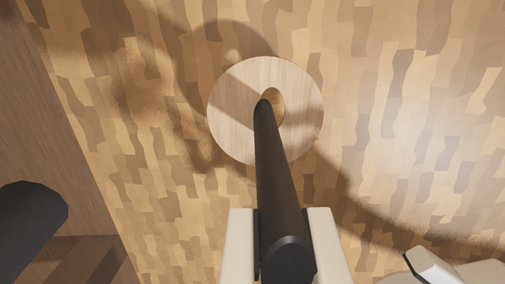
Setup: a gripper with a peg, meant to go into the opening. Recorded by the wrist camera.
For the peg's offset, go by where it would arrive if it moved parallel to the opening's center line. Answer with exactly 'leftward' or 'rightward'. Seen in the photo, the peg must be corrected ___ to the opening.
rightward
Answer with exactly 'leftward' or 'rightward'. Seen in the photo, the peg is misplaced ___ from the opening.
leftward
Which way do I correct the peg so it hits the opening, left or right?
right
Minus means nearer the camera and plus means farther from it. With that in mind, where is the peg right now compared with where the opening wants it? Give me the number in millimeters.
+6 mm
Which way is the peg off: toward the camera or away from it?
Away from the camera, 6 mm.
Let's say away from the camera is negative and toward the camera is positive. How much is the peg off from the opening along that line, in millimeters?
-6 mm
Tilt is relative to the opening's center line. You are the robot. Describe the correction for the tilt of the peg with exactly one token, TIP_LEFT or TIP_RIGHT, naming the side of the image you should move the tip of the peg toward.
TIP_RIGHT
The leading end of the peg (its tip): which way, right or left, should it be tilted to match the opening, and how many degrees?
Right, 4°
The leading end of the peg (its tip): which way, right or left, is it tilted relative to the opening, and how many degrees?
Left, 4°
